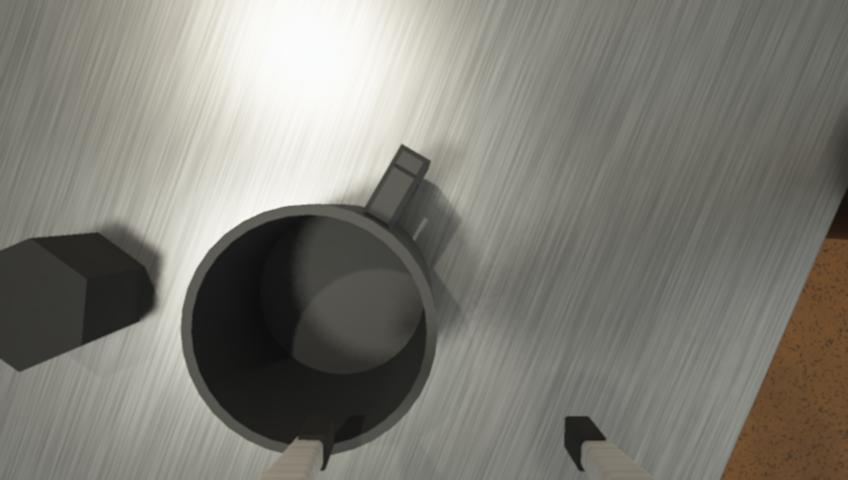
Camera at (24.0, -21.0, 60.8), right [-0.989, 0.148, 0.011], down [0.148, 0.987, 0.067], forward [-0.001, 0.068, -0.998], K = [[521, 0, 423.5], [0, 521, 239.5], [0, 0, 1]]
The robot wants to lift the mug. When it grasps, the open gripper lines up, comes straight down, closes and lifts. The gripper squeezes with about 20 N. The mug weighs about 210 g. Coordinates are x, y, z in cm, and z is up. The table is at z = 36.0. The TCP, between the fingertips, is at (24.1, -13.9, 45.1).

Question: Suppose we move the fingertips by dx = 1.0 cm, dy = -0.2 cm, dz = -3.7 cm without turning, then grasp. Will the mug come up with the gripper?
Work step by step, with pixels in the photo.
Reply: Open fingertips: (322, 387) and (509, 387)
Their height above the table: 5.4 cm
Way in: clear.
The fingers overlap it by 2.4 cm from their tips.
Width at the pads: 1.0 cm
Once gripped, the pads press on it about 5° from head-on.
Weight: about 210 g
Center of mass: (339, 293), 4.2 cm horizontally from the middle of where it's gripped
The pads can hold that.
Answer: Yes.
